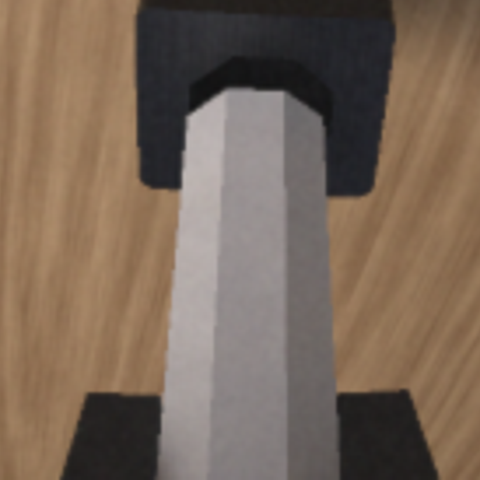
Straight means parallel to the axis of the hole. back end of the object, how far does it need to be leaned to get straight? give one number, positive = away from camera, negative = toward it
-3°
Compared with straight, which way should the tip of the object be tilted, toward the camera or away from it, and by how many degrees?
Away from the camera, 3°
